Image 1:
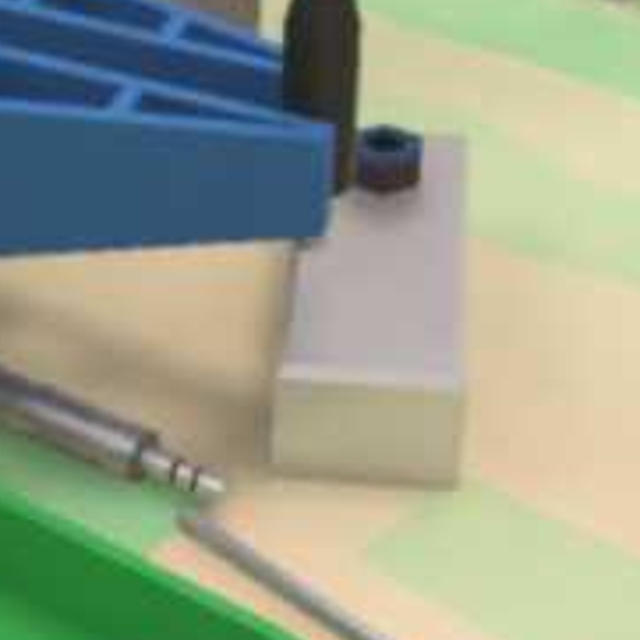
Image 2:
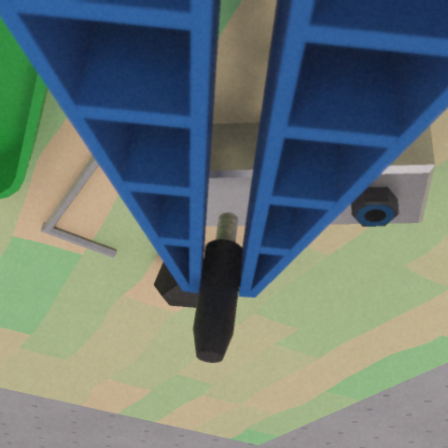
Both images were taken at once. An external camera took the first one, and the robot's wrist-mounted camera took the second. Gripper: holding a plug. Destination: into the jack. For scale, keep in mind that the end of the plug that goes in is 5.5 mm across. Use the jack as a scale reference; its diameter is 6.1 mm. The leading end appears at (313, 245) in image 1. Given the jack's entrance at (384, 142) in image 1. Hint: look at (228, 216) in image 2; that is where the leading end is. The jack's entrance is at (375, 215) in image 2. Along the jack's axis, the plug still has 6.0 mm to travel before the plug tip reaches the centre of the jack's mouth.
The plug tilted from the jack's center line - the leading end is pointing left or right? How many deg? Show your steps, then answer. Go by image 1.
Leading end at (313, 245)
30 mm back along its center line: (321, 56)
If it were straight, that would be at (323, 52)
The difference has a component of 2.4 px left
At about 7.72 px/mm, that's 2.4 / 7.72 = 0.3 mm
Its tail end leans asin(0.3 / 30) = 1° that way, so its leading end points right
=> 1° right
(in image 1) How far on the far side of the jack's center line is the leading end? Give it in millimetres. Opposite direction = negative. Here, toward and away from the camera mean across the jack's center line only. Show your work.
Image 1: leading end at (313, 245), jack at (384, 142)
Image 2: leading end at (228, 216), jack at (375, 215)
Let g be the gap along the axis, d the offset away from image 1's camera, and s the offset to the right in image 1
s ≈ -9.4 mm
In image 1 it looks -14.7 mm out along the axis: 0.87 g + 0.5 d + 0.01 s = -14.7
In image 2 it looks -38.9 mm across the axis (right is positive): 1.0 d - 0.09 s = -38.9
Solving: g = 6.1 mm, d = -39.7 mm
=> -39.7
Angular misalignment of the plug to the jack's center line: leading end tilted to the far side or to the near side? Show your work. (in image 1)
If it were straight, the plug would be seen about 57° from end-on
It's seen about 55° from end-on
Its tail end leans 57 - 55 = 2° to the near side, so its leading end points to the far side
=> Far side
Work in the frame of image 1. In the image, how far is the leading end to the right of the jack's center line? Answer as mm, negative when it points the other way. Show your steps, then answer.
Leading end at (313, 245), jack at (384, 142)
Gap along the axis ≈ 6.0 mm
Pushed straight in, it lands at (311, 281)
Its miss has a component of 64.1 px left
Scale that way ≈ 6.86 px/mm
Offset = 64.1 / 6.86 = 9.3 mm
=> -9.3
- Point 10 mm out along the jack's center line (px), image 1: (389, 85)
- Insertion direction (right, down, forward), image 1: [0.03, 0.82, 0.58]
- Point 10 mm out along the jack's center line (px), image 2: (376, 245)
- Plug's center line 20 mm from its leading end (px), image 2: (220, 278)
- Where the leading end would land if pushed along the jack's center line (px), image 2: (230, 198)
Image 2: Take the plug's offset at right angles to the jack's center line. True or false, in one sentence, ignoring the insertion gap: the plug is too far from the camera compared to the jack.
False, it is not too far from the camera.
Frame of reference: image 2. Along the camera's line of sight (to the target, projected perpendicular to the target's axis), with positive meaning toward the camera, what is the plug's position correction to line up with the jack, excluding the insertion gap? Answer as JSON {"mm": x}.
{"mm": -7.7}
